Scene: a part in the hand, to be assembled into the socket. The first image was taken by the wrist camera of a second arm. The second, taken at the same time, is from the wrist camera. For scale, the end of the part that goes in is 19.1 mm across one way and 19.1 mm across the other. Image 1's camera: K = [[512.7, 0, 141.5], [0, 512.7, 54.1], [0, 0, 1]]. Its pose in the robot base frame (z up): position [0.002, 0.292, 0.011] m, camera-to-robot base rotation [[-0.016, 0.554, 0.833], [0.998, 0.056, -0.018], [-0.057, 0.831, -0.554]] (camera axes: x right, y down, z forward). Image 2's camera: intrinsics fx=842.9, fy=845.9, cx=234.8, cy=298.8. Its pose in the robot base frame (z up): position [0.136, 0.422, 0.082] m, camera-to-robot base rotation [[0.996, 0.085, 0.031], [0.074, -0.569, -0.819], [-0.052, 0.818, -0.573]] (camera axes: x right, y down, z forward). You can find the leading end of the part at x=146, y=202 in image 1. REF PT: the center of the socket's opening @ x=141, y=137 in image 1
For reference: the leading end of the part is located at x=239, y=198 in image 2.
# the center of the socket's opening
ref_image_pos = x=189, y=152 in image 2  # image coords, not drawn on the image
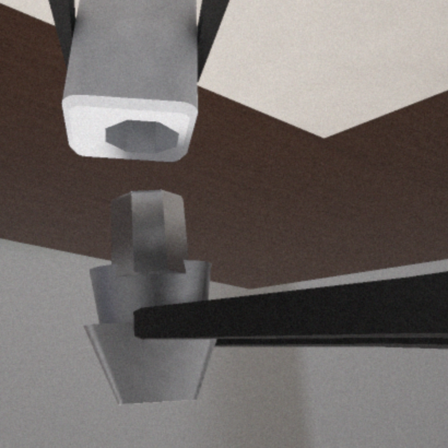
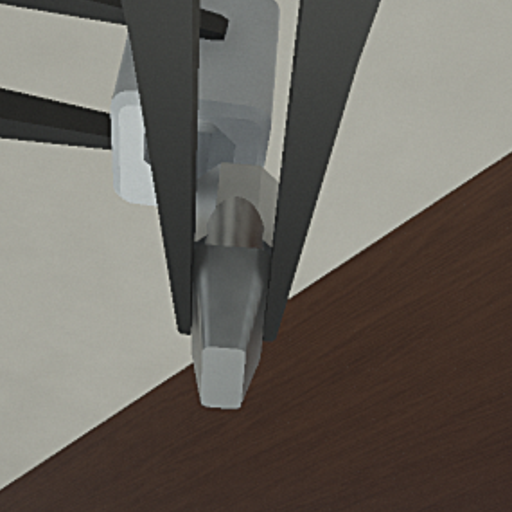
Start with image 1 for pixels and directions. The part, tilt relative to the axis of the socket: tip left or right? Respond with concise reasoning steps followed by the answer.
Tip at x=146, y=202
30 mm back along its center line: x=153, y=325
If it were straight, that would be at x=140, y=325
The difference has a component of 12.9 px right
At about 4.19 px/mm, that's 12.9 / 4.19 = 3.1 mm
Its back end leans asin(3.1 / 30) = 6° that way, so its tip points left
Answer: left
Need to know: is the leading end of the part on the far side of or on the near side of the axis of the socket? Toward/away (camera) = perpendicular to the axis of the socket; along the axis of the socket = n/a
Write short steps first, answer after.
Image 1: tip at x=146, y=202, socket at x=141, y=137
Image 2: tip at x=239, y=198, socket at x=189, y=152
Let g be the gap along the axis, d the offset away from image 1's camera, and s the offset to the right in image 1
s ≈ 2.4 mm
In image 1 it looks 17.2 mm out along the axis: 0.9 g + 0.44 d = 17.2
In image 2 it looks 11.4 mm across the axis (right is positive): 1.0 d - 0.08 s = 11.4
Solving: g = 13.4 mm, d = 11.6 mm
Answer: far side
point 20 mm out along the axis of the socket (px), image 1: x=137, y=211
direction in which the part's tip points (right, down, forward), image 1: [-0.05, -0.82, 0.57]
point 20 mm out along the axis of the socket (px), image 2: x=178, y=224
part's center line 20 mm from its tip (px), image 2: x=232, y=270
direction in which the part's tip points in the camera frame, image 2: [0.07, -0.75, 0.65]
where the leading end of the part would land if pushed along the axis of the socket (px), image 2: x=243, y=150
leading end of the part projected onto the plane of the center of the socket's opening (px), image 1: x=149, y=156
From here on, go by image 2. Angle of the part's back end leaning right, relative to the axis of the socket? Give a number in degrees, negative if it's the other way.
0
